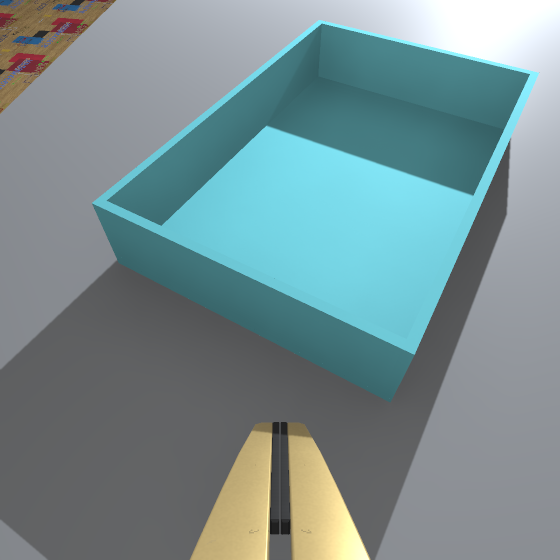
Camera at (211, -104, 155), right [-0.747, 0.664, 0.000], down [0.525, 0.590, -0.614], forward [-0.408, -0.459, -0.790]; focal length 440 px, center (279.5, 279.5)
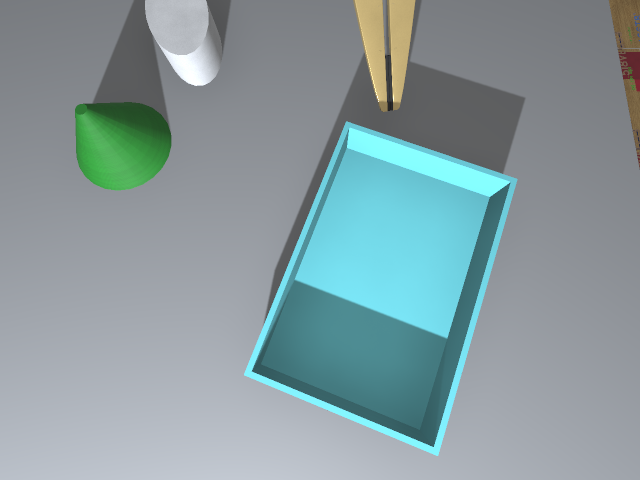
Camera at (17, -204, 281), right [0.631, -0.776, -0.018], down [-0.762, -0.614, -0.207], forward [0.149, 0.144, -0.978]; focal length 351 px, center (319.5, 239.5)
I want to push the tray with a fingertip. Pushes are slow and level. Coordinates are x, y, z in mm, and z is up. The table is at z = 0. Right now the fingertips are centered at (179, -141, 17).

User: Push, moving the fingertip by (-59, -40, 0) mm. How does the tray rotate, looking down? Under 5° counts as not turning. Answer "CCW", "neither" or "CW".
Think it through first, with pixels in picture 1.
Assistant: The push goes from (279, 427) to (321, 260).
In picture 1, it goes mostly up.
The center of mass is at (343, 172). Projected to the push's height, it's at (344, 163).
The push's line passes through the center of mass.
Pushing up, through the center of mass, slides it with almost no turn.
Answer: neither

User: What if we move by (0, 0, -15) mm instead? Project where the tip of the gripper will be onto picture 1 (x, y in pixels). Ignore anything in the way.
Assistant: (280, 442)
